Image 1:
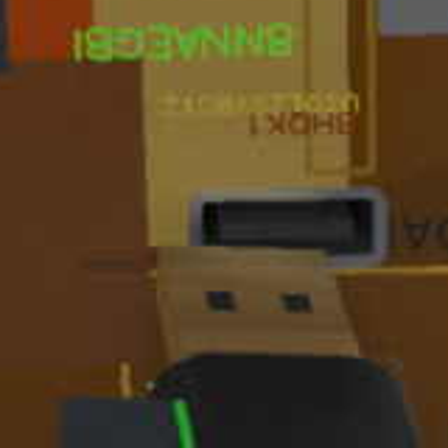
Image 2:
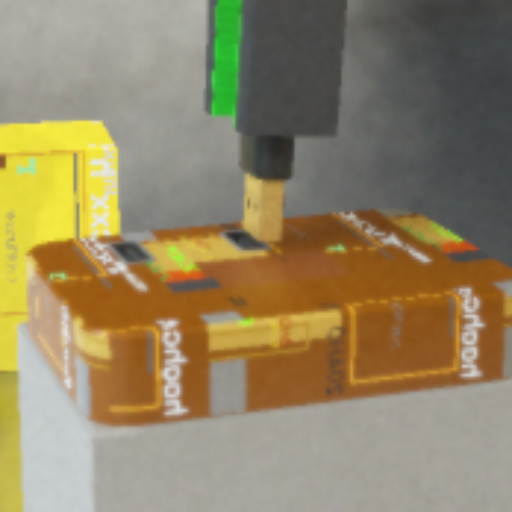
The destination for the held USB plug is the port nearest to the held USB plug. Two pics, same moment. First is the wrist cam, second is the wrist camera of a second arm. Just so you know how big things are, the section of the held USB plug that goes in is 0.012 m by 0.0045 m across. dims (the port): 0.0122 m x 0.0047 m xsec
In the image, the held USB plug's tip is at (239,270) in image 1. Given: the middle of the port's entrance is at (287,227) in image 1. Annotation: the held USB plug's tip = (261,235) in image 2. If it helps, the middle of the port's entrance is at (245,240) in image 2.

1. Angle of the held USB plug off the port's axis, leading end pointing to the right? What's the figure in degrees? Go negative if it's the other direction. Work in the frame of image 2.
-3

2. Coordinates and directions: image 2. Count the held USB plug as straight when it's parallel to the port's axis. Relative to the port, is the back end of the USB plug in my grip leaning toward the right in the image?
Yes

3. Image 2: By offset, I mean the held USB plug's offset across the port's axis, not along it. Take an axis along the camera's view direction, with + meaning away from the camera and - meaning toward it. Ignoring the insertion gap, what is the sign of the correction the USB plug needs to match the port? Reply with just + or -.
+

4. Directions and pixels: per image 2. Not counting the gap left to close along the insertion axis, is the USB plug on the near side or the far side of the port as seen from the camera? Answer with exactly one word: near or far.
near

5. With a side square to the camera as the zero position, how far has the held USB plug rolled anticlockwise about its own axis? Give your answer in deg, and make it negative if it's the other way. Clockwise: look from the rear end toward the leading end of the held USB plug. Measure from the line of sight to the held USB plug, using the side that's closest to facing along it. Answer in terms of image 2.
15

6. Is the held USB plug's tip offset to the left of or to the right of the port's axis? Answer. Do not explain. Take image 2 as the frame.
Right

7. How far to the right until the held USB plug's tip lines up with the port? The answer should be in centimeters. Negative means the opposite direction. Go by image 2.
-0.32

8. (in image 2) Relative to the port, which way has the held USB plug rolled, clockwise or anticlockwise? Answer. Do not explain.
Clockwise

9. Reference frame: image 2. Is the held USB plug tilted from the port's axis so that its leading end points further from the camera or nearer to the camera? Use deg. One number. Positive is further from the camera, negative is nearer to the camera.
-5

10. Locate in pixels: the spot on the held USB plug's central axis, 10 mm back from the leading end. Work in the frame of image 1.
(268,374)

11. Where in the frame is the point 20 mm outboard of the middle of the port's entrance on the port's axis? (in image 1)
(335,425)

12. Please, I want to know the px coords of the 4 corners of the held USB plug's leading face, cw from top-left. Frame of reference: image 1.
(159,242), (326,247), (319,298), (154,293)

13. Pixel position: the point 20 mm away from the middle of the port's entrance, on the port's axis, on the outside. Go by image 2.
(245,140)

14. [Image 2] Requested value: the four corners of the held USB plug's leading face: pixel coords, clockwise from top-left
(242,228), (265,228), (281,242), (258,242)

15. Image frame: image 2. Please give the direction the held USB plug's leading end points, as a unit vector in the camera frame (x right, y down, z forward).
[-0.03, 0.98, 0.20]

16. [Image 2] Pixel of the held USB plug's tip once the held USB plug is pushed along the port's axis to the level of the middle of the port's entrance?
(261,245)

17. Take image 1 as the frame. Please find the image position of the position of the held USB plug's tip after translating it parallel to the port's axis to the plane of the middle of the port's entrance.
(236,253)

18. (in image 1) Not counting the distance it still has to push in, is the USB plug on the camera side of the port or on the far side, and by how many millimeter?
On the far side, 1.4 mm.
